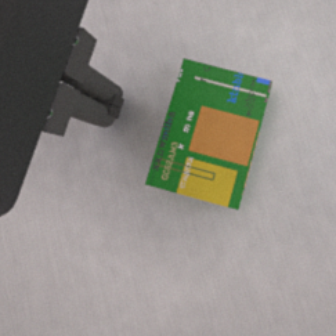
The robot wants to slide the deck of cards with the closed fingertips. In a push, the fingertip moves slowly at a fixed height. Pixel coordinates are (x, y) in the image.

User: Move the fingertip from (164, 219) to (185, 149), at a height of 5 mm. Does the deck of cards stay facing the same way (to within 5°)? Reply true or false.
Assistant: false
